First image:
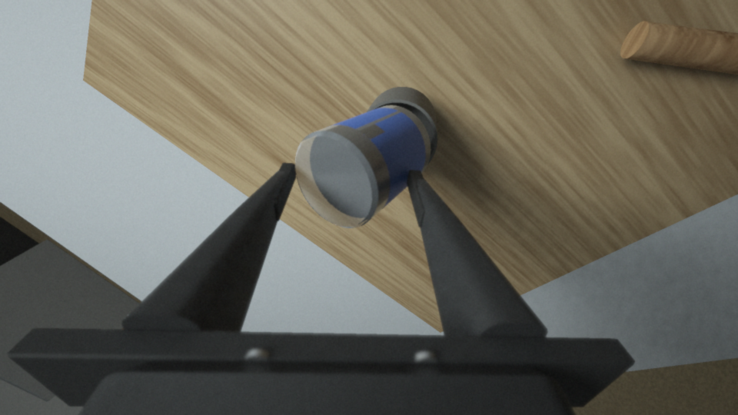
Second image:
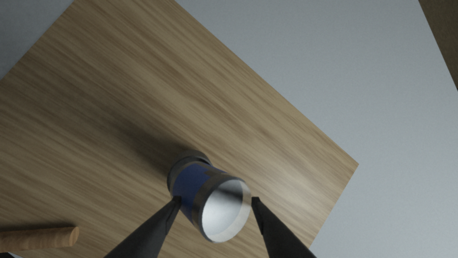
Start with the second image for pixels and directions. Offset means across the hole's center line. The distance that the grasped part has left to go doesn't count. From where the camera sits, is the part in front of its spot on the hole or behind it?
behind

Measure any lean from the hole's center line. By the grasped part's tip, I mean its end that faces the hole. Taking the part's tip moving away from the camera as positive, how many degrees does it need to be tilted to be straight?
3.2°

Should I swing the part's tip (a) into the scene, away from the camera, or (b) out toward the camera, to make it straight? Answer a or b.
a

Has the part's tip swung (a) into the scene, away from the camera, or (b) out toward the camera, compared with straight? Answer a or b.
b

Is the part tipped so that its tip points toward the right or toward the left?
Its tip points toward the left.

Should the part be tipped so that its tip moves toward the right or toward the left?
Its tip should move toward the right.
